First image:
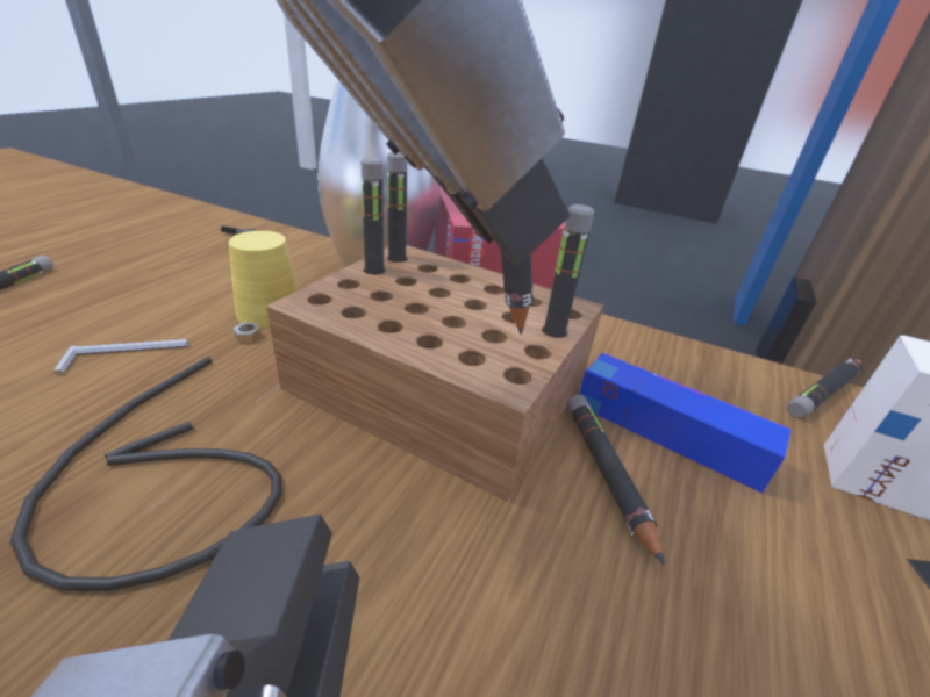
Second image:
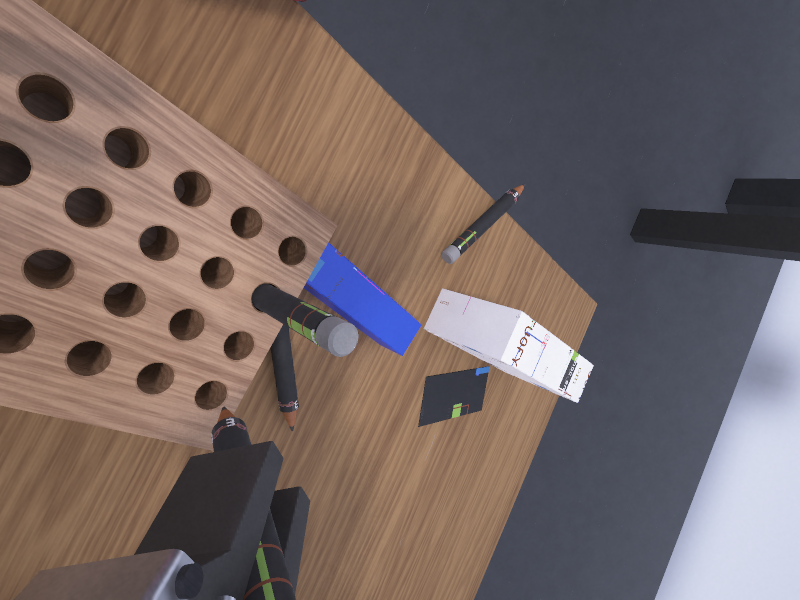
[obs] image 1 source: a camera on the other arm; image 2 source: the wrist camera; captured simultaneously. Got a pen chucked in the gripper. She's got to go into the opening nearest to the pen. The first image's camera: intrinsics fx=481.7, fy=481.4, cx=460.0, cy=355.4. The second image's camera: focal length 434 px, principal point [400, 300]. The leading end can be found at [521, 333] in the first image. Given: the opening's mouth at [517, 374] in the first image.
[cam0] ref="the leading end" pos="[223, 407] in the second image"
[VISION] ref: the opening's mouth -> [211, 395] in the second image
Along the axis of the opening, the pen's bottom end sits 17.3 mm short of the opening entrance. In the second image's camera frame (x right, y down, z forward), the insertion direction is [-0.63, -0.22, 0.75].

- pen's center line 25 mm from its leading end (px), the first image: [517, 275]
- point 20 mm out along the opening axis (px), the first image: [525, 331]
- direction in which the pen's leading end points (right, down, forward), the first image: [0.12, 0.78, 0.61]
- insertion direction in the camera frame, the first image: [-0.08, 0.82, 0.56]
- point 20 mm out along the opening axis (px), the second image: [229, 418]
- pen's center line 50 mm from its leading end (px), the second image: [246, 511]
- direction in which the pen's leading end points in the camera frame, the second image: [-0.45, -0.29, 0.84]
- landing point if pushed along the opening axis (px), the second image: [208, 389]
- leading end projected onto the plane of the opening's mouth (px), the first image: [514, 370]

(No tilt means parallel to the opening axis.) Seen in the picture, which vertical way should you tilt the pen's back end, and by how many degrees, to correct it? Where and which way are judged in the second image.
Up, 3°

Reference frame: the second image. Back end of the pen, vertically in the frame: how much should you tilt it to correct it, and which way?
3°, up

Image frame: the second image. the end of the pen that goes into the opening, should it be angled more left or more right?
left

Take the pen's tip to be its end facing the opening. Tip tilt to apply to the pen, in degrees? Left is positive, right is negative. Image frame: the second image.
+12°

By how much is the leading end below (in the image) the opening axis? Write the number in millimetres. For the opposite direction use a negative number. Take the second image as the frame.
-3

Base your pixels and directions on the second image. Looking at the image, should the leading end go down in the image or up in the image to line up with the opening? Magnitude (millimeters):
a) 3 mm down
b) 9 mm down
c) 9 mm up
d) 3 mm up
a

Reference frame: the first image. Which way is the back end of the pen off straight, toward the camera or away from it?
Toward the camera, by 6°.
